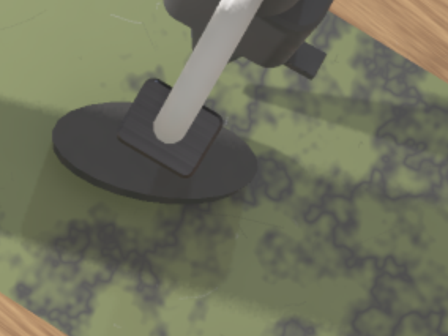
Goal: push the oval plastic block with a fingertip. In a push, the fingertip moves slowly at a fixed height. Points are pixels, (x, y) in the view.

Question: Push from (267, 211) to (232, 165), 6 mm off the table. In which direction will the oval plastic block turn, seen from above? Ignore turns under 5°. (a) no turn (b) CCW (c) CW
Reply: b
